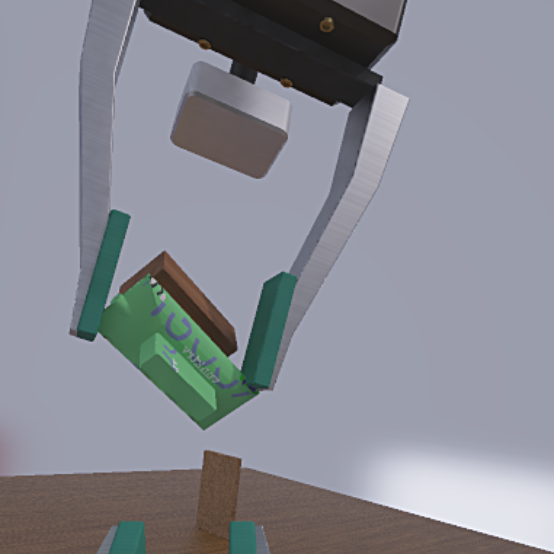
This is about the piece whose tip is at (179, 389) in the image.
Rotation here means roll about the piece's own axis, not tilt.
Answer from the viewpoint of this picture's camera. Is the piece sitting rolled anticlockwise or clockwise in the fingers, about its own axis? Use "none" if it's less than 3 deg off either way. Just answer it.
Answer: Clockwise
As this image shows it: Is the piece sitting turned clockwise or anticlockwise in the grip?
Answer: Clockwise
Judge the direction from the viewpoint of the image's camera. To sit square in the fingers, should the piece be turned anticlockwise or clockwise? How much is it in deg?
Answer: Anticlockwise, 30 deg
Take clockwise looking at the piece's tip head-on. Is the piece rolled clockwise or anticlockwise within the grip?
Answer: Clockwise
